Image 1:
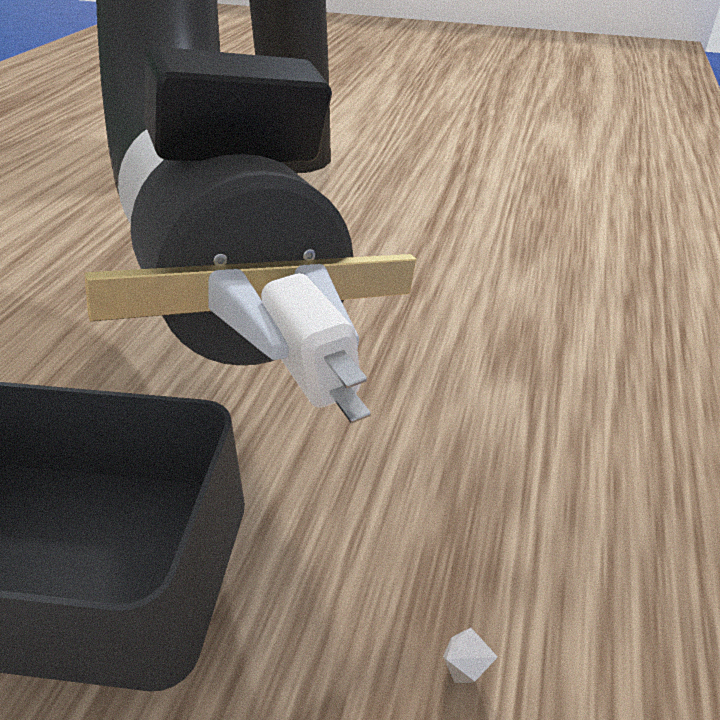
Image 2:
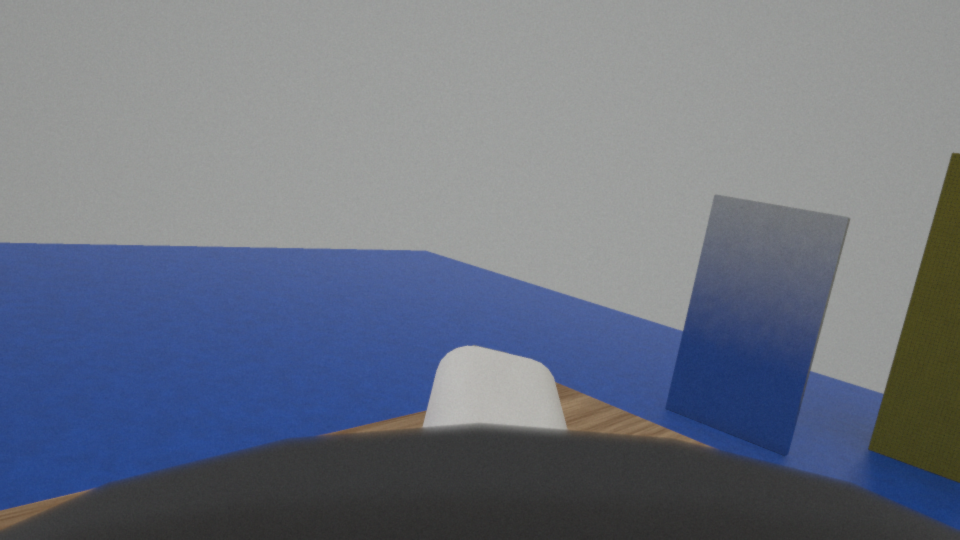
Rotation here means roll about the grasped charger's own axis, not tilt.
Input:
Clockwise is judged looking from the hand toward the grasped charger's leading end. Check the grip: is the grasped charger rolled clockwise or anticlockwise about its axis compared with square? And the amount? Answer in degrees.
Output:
14° clockwise
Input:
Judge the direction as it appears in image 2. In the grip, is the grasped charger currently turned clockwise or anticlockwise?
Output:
Clockwise
